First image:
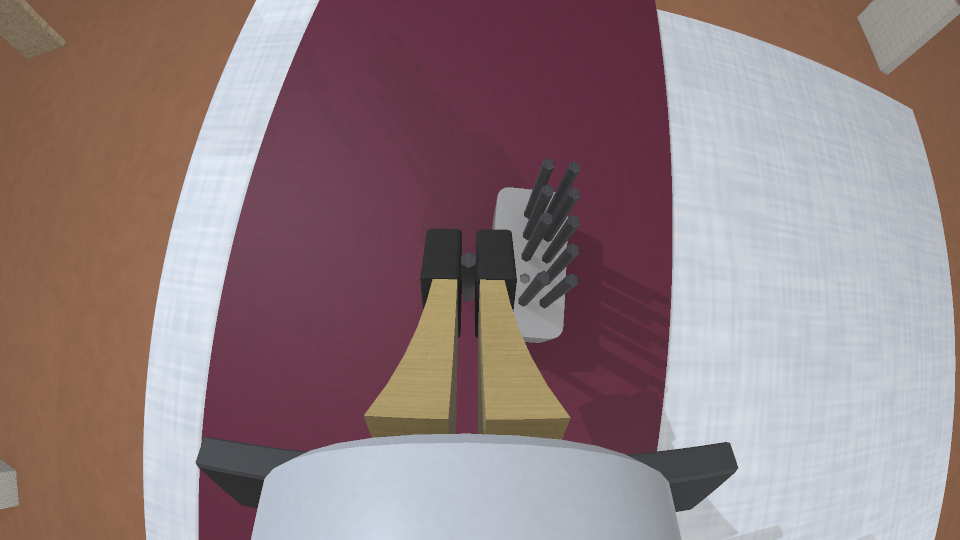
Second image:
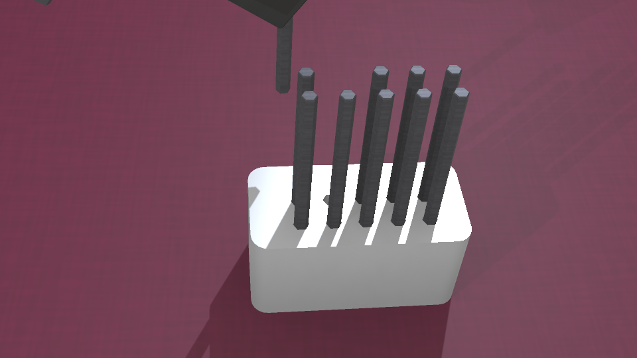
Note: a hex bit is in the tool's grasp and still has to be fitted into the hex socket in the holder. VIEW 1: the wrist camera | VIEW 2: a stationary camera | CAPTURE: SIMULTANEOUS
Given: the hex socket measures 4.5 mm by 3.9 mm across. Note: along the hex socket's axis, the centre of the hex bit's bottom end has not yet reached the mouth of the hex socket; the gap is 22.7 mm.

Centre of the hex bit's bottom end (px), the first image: [468, 296]
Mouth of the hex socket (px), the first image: [524, 278]
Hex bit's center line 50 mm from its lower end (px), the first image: [468, 261]
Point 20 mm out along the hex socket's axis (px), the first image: [532, 267]
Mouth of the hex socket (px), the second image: [330, 199]
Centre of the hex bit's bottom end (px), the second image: [282, 89]
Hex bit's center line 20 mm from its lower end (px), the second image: [284, 31]
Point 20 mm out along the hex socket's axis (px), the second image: [335, 150]
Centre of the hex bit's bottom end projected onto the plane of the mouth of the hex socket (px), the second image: [280, 147]
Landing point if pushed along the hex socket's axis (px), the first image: [468, 305]
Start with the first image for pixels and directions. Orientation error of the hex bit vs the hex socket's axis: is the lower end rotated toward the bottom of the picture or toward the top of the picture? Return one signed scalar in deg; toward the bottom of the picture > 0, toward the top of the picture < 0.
0
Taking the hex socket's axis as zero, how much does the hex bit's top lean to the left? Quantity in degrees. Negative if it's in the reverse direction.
0
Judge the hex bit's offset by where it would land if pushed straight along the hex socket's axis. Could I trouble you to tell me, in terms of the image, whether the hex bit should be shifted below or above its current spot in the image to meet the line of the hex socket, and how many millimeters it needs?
Above, 11 mm
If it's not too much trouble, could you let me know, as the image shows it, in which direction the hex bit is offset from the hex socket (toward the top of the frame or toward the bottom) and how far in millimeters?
Toward the bottom of the frame, 11 mm
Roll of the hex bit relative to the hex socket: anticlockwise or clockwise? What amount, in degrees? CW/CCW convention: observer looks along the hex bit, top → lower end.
Anticlockwise, 4°
